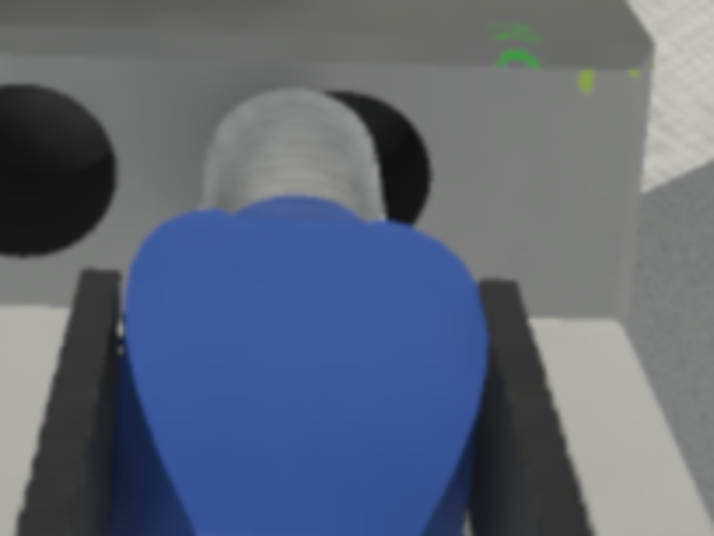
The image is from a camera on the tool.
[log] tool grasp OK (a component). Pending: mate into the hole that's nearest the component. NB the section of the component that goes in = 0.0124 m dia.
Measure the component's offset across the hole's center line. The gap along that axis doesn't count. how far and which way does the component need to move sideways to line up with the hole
3 mm right
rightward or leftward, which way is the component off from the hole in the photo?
leftward
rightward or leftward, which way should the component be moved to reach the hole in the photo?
rightward
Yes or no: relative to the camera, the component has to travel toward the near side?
No
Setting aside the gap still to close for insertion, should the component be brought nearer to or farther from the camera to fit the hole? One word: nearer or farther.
farther
